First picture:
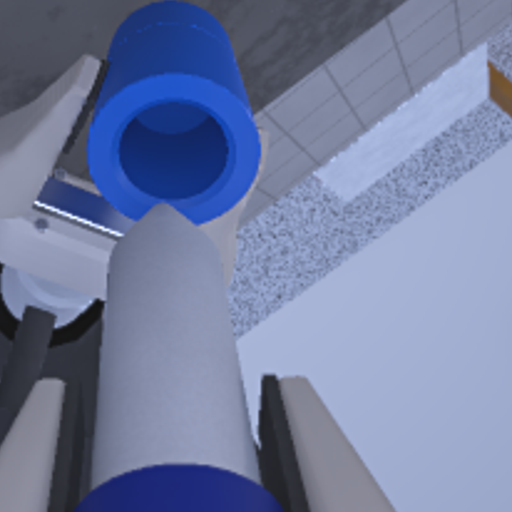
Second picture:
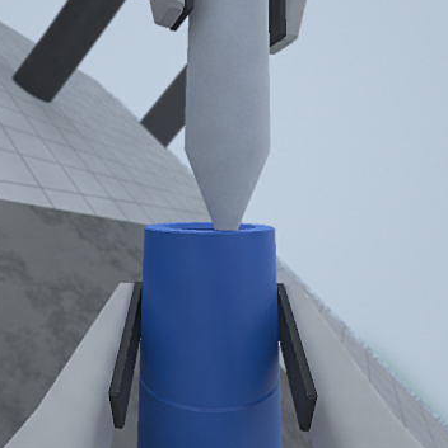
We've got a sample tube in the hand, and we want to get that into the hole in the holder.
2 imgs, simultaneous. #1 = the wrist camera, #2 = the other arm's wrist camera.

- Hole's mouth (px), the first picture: (173, 156)
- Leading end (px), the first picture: (162, 213)
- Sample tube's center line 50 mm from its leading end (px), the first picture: (169, 374)
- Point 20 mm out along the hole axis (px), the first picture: (174, 203)
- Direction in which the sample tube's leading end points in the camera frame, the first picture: [0.00, -0.42, 0.91]
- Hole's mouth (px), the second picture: (209, 226)
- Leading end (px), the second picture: (226, 229)
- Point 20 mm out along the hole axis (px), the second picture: (209, 161)
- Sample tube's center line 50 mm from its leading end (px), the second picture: (227, 52)
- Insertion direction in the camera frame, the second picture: [-0.01, 0.99, -0.16]
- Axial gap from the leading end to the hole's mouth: 0.2 mm
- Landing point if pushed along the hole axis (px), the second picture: (226, 230)
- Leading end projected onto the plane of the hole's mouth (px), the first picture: (162, 213)
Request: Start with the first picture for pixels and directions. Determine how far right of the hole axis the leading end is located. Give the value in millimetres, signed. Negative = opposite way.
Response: -2.7
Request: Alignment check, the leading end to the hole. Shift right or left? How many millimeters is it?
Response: Right, 2.7 mm
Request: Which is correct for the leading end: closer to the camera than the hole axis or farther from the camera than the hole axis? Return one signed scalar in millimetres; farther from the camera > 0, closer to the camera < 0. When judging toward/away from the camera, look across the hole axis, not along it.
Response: 15.1
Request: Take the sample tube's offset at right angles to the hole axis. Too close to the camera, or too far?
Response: Too far.
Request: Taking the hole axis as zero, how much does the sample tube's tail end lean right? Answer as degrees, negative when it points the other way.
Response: 1
